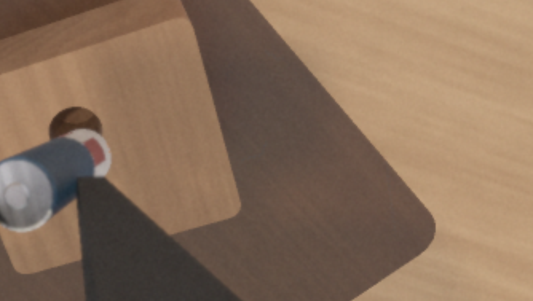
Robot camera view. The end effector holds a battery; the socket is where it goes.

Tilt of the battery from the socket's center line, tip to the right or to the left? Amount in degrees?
12° right

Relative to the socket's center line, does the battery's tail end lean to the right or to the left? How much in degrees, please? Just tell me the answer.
12° left

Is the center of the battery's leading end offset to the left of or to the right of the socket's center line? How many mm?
1.4 mm right

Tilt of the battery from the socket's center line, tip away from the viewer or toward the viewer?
away

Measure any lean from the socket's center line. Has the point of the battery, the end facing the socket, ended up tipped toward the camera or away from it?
Away from it

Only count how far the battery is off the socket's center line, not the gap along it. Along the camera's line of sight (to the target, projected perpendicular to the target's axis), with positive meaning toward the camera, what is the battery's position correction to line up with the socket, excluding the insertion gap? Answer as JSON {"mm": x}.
{"mm": -9.0}

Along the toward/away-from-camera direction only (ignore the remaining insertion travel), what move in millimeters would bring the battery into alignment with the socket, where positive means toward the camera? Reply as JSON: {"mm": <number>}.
{"mm": -9.0}
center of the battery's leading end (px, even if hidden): (83, 157)
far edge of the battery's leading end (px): (82, 184)
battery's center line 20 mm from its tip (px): (58, 171)
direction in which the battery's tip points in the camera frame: [0.25, -0.16, 0.96]
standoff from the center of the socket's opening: 32.9 mm
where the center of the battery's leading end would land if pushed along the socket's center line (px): (80, 93)
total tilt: 22°
